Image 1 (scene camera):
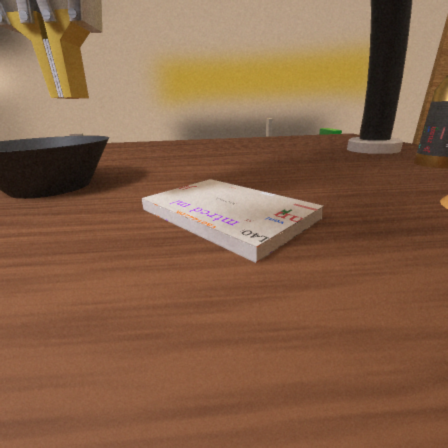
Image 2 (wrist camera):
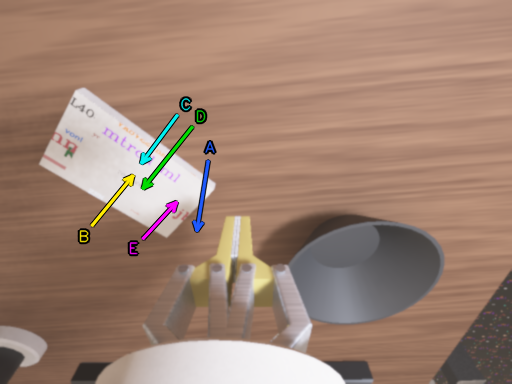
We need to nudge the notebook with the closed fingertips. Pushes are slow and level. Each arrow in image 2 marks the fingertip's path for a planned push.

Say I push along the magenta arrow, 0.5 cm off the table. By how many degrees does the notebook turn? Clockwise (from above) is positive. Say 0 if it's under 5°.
-30
